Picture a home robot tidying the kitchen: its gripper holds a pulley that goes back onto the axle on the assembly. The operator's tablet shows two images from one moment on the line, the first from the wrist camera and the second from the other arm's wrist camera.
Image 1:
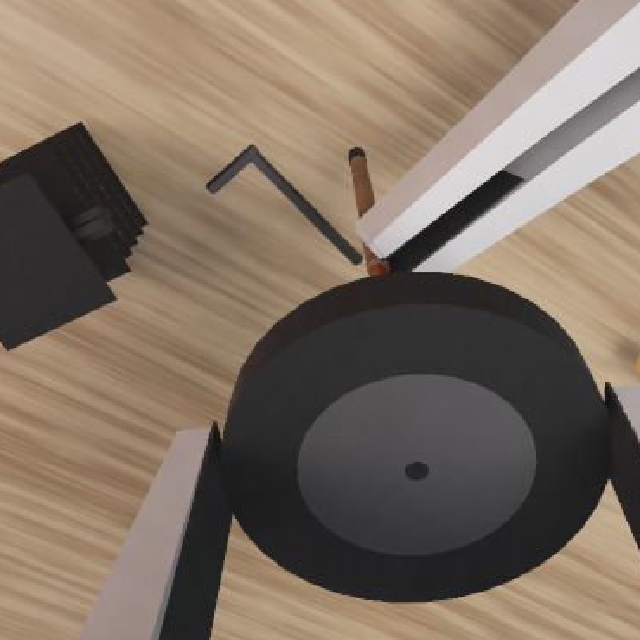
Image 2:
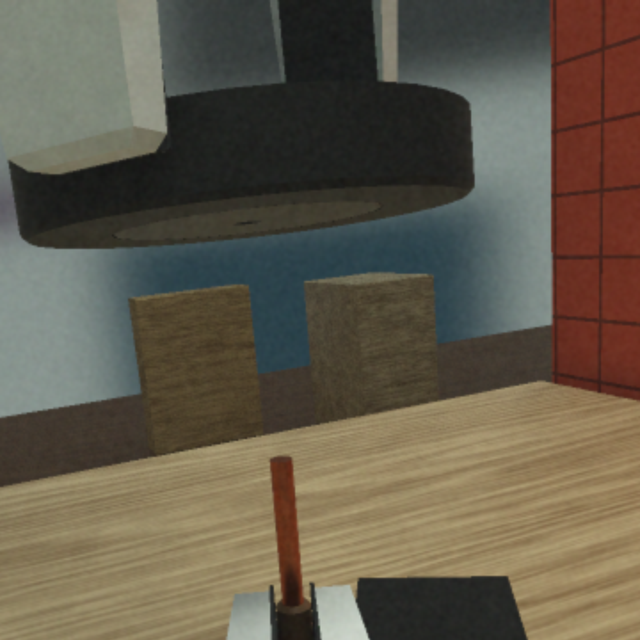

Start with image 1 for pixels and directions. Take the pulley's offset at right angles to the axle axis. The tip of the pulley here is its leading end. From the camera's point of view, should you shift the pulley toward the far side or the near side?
The near side

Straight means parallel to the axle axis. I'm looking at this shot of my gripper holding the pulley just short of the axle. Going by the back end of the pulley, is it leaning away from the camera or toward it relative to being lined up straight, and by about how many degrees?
Away from the camera, 3°

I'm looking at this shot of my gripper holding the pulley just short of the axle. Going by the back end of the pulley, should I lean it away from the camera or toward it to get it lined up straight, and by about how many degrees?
Toward the camera, 3°

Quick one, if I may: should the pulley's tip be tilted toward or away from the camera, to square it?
Away

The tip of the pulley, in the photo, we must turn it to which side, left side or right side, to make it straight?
left

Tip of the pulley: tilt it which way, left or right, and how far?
3° to the left

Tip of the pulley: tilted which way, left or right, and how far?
3° to the right
